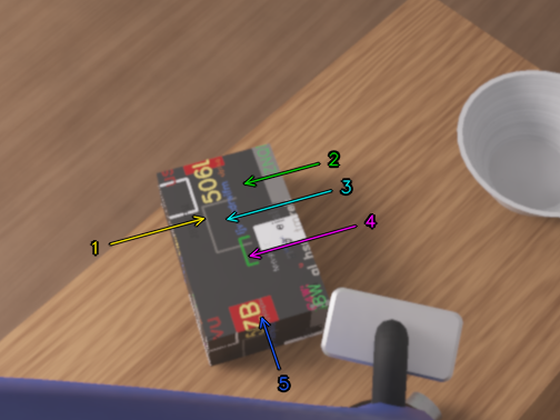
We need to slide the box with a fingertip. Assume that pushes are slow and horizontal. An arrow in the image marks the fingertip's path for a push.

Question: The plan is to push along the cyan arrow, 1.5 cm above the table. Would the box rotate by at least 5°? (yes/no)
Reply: yes
